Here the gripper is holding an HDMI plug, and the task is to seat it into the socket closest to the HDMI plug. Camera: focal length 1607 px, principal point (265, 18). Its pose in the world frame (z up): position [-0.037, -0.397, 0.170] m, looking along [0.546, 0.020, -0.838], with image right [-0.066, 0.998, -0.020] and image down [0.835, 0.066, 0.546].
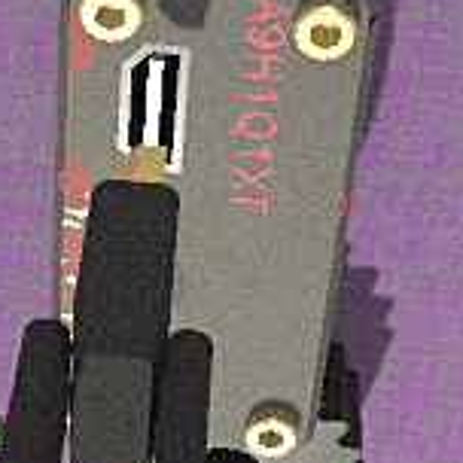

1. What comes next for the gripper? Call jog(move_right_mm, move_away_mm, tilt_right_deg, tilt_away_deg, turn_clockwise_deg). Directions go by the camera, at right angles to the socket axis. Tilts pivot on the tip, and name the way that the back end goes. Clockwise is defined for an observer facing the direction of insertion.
jog(0.0, -0.1, 0, 0, 0)
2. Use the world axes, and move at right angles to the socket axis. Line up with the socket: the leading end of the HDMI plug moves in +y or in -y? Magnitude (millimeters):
0.0 mm
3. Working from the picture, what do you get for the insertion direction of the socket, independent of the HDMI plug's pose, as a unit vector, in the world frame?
[0.00, 0.00, -1.00]
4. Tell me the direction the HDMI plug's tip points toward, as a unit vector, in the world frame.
[0.00, 0.00, -1.00]
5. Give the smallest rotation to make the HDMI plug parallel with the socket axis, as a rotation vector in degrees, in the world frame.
[0, 0, 0]
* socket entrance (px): (152, 108)
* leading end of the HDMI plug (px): (140, 199)
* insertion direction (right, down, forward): [0.02, -0.55, 0.84]
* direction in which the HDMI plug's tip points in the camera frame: [0.02, -0.55, 0.84]
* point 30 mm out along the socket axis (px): (126, 308)
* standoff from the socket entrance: 14.8 mm
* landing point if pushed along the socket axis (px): (152, 109)
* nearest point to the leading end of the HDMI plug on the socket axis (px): (140, 199)
